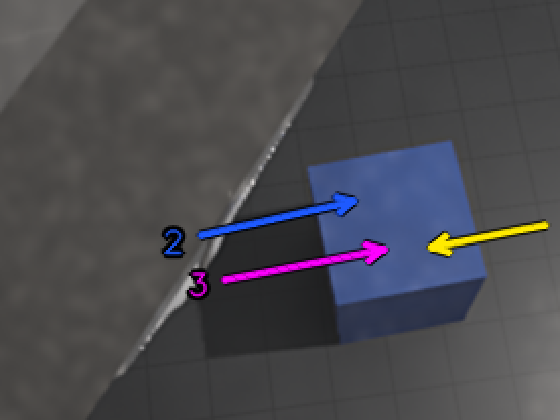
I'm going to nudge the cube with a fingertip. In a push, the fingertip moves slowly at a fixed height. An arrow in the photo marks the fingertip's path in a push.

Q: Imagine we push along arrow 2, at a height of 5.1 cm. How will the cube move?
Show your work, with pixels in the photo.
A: The push goes from (201, 235) to (353, 201).
In the photo, it goes mostly right.
The center of mass is at (391, 250). Projected to the push's height, it's at (394, 229).
The push's line passes above the center of mass.
Pushing right, above the center of mass, turns it clockwise.
Answer: It slides, and turns clockwise by about 25° (seen from above).
